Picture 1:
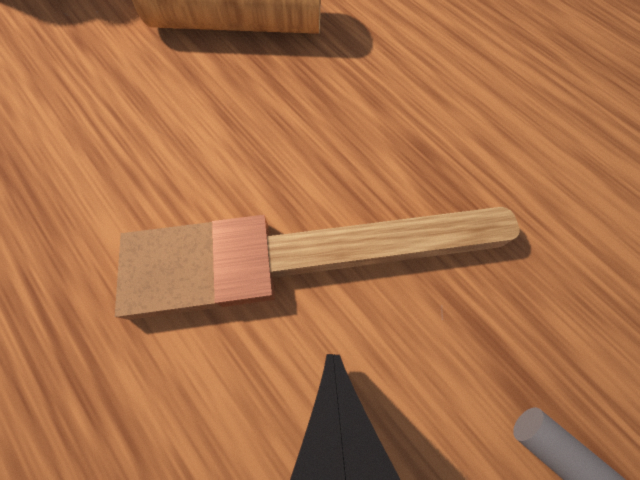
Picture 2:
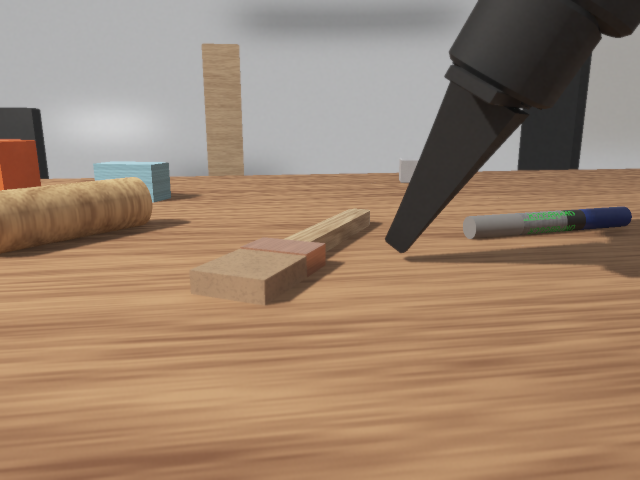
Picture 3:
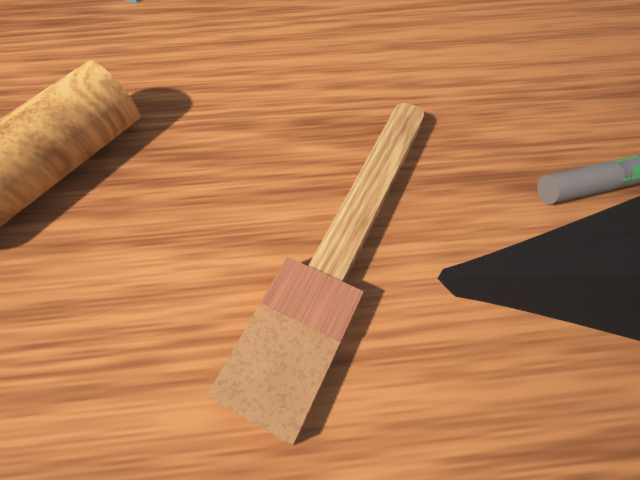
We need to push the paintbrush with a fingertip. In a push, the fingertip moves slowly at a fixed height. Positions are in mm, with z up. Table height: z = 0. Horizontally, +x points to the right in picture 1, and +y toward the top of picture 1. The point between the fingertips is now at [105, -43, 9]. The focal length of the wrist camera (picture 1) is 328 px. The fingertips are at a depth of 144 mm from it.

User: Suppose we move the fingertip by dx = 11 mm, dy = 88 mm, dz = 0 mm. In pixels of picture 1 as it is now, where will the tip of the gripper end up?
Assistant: [350, 189]

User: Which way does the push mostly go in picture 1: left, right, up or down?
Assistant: up

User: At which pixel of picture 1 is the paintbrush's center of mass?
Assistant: [287, 254]

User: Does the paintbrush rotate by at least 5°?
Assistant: Yes.
